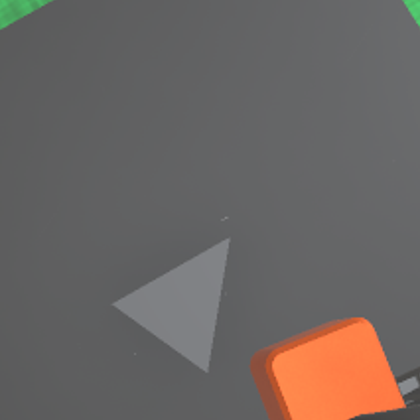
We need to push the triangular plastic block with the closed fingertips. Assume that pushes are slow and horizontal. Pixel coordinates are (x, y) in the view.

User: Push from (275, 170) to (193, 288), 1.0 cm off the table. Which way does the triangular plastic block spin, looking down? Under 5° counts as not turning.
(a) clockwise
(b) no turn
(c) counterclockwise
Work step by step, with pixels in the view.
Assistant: In the view, it goes mostly down.
The center of mass is at (182, 303).
The push's line passes through the center of mass.
Pushing down, through the center of mass, slides it with almost no turn.
Answer: b
